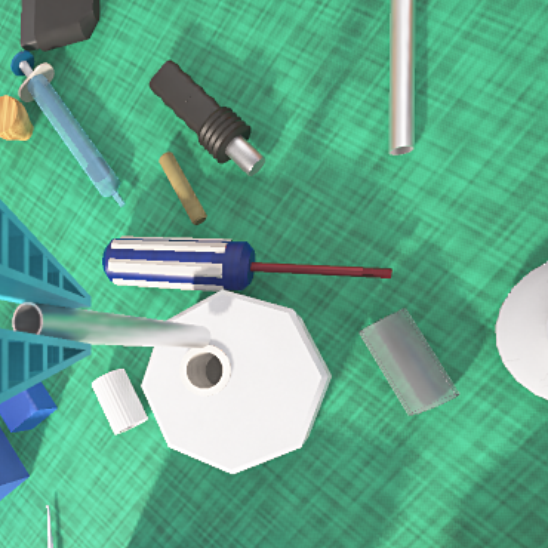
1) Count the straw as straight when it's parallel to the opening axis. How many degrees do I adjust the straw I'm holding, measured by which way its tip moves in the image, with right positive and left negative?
-7°

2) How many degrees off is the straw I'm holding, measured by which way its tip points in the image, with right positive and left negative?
7°

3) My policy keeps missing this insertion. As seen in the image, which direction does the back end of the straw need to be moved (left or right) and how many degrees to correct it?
Right, 7 degrees

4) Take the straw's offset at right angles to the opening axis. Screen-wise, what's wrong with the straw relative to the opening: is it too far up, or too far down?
It's too far up on the screen.

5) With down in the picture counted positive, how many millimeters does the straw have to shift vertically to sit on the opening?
13 mm

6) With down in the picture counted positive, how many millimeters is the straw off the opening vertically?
-13 mm
